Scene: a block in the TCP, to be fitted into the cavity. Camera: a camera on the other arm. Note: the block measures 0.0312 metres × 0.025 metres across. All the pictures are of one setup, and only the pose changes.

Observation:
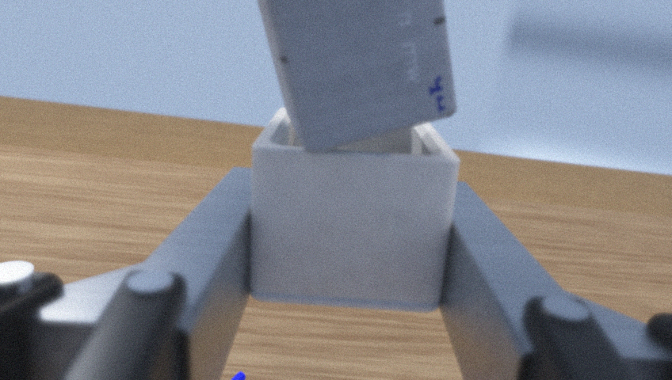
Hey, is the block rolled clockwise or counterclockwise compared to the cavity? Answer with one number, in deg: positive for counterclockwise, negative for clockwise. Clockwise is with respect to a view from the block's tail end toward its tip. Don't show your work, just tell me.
12
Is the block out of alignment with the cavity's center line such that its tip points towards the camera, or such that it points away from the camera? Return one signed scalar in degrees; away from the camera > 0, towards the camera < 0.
6
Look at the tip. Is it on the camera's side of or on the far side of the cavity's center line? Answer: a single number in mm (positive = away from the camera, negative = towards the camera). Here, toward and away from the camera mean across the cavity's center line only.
-6

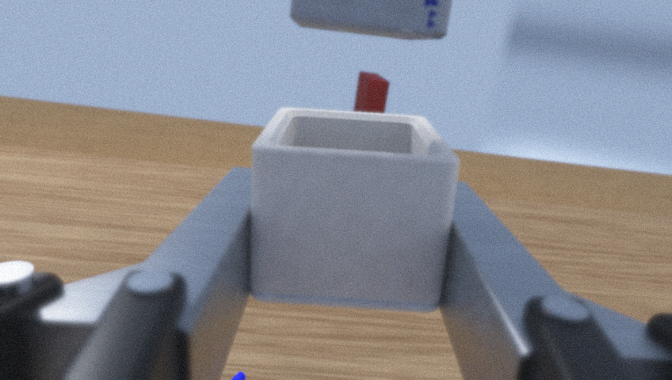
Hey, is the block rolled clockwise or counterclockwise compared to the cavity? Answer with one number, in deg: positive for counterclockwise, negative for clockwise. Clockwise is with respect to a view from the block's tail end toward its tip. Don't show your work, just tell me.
2
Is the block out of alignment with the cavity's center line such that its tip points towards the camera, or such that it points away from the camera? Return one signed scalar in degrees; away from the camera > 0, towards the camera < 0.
-3
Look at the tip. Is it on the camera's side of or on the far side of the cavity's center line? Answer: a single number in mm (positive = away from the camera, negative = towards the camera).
0

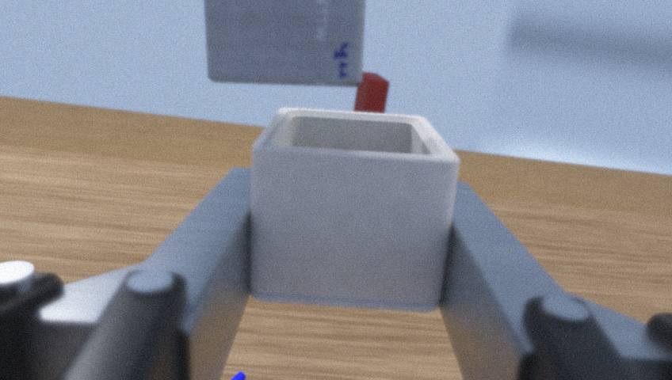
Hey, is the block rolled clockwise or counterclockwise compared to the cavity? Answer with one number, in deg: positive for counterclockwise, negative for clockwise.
-1
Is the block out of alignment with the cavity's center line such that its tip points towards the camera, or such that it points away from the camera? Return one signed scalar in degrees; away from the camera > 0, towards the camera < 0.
1
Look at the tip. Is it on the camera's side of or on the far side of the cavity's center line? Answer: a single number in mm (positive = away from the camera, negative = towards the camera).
0

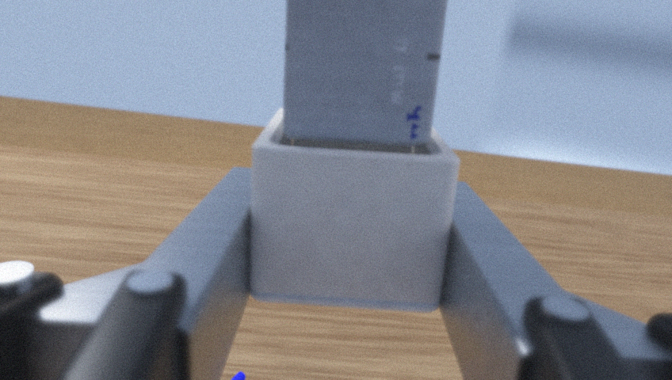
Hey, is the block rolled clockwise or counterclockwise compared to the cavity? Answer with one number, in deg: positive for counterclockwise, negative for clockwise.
0
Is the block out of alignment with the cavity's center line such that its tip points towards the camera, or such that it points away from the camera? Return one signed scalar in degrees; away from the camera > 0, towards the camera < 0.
0
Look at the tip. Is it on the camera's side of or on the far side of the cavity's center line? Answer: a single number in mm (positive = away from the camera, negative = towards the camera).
0

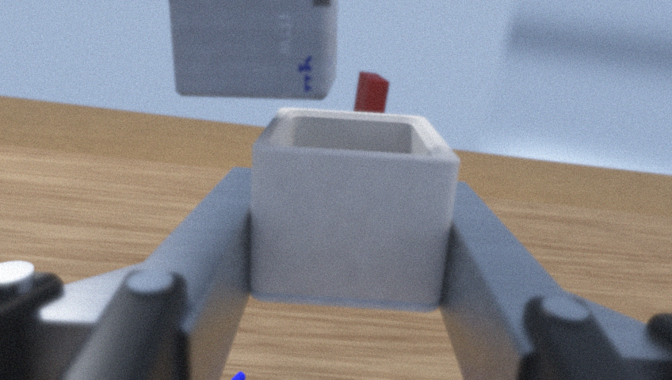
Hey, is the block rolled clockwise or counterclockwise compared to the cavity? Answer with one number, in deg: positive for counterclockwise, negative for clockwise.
-2
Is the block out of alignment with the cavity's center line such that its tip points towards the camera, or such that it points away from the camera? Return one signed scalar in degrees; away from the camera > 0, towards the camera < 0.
0
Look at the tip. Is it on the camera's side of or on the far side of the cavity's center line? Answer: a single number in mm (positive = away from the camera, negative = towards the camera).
0

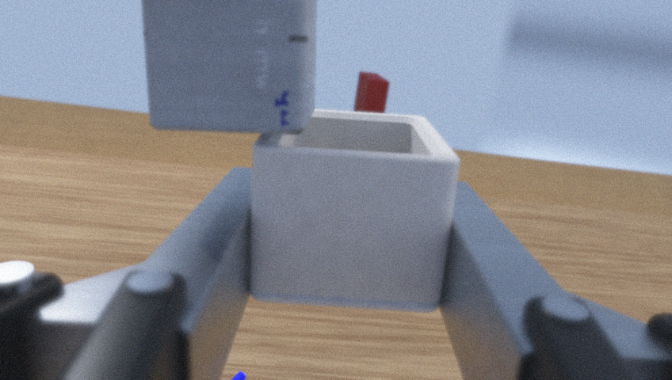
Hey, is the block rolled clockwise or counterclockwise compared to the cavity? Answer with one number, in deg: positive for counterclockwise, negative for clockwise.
0
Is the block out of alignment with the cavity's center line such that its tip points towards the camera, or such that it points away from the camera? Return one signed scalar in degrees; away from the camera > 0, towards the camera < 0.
-3
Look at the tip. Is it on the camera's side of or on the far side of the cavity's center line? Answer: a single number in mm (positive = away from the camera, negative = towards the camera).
-2

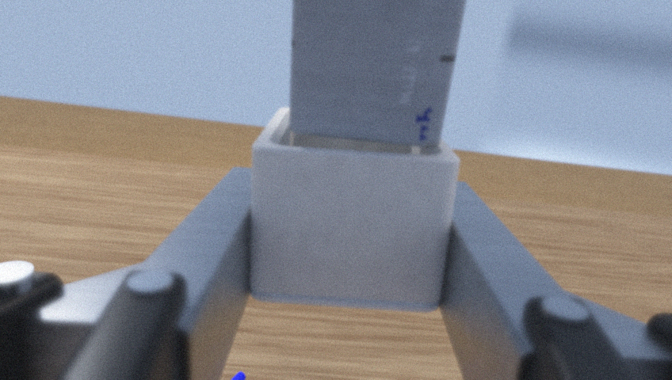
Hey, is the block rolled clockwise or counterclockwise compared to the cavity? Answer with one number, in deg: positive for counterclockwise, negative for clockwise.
-4
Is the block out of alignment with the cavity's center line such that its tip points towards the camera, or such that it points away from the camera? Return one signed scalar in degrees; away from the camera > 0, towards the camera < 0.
10
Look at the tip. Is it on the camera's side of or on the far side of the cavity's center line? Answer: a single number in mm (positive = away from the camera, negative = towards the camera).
-2

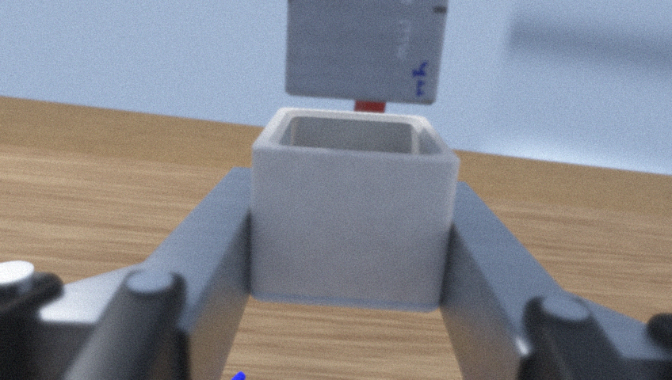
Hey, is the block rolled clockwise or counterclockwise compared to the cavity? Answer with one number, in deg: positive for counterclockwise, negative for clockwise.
0
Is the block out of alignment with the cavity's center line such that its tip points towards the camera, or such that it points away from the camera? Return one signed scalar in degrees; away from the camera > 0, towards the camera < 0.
0
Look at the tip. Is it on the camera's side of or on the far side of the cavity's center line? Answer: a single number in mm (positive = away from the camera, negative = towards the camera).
0
